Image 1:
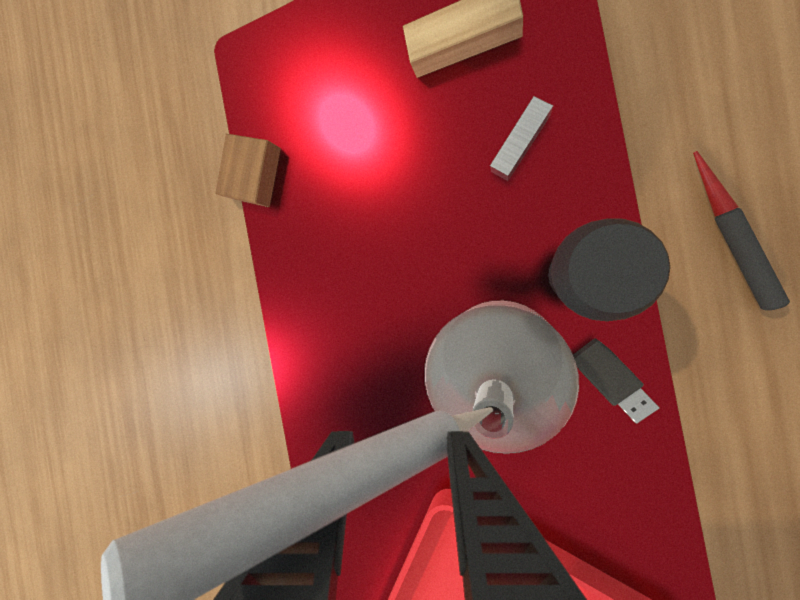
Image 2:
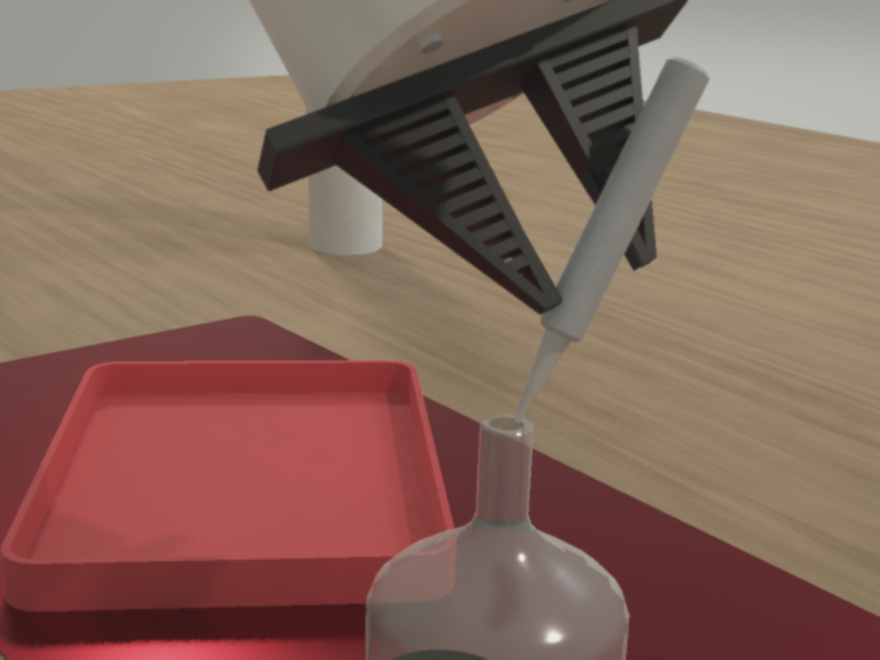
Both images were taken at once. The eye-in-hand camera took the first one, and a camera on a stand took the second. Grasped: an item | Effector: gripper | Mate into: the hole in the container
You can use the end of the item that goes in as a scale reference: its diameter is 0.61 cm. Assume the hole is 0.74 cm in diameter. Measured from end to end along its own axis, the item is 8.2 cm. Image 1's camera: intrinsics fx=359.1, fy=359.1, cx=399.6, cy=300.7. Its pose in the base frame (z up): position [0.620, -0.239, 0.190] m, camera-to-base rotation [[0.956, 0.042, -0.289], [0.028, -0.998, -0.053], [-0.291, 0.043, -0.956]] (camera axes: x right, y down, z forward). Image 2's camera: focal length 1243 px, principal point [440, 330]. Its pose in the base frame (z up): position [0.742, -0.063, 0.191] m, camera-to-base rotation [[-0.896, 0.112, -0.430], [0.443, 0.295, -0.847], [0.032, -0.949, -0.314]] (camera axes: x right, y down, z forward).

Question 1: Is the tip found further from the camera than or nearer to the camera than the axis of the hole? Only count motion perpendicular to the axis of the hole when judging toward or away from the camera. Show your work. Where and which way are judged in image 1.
Image 1: tip at [490, 409], hole at [492, 419]
Image 2: tip at [516, 421], hole at [506, 423]
Let g be the gap along the axis, d the offset away from image 1's camera, and s the offset to the right in image 1
s ≈ -0.7 mm
In image 1 it looks -2.4 mm out along the axis: 0.35 g + 0.94 d + 0.01 s = -2.4
In image 2 it looks 0.7 mm out along the axis: 0.92 g + 0.35 d - 0.16 s = 0.7
Solving: g = 1.9 mm, d = -3.2 mm
So: Nearer
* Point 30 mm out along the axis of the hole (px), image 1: [485, 472]
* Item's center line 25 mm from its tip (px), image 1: [433, 436]
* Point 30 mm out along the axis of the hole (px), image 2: [513, 289]
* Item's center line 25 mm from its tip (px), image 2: [568, 314]
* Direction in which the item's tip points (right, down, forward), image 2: [-0.43, 0.90, 0.08]
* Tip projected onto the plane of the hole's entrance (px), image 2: [515, 429]
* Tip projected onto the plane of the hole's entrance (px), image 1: [491, 407]
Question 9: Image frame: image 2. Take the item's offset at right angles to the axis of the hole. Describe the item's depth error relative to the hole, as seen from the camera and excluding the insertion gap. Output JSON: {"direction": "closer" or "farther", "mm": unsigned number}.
{"direction": "closer", "mm": 2.7}
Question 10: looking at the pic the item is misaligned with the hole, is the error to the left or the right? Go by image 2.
to the right
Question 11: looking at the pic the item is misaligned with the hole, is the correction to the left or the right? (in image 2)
to the left
